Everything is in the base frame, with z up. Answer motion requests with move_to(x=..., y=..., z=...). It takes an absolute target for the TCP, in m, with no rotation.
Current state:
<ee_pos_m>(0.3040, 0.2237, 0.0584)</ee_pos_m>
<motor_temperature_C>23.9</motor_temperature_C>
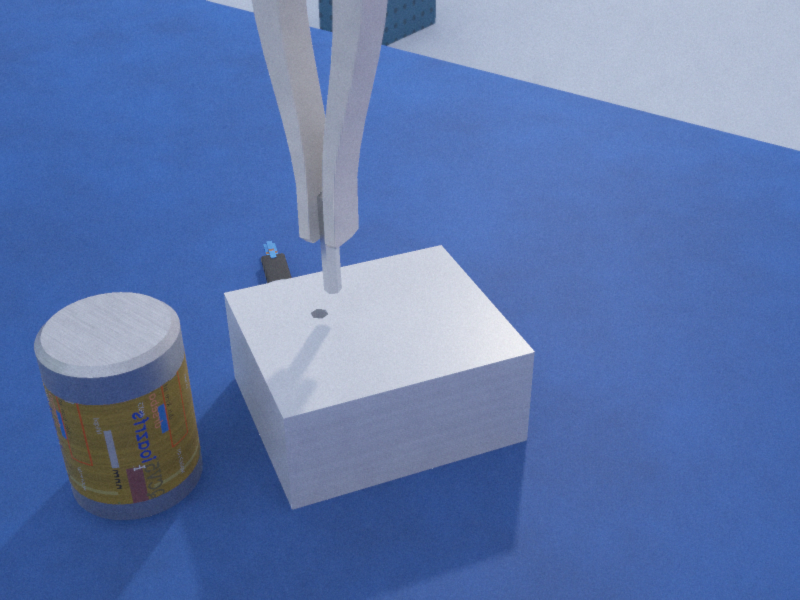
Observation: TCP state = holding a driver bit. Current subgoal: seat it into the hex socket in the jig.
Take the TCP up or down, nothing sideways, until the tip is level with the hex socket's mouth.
move_to(x=0.3040, y=0.2237, z=0.0511)
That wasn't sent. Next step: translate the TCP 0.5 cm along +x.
move_to(x=0.3090, y=0.2237, z=0.0584)
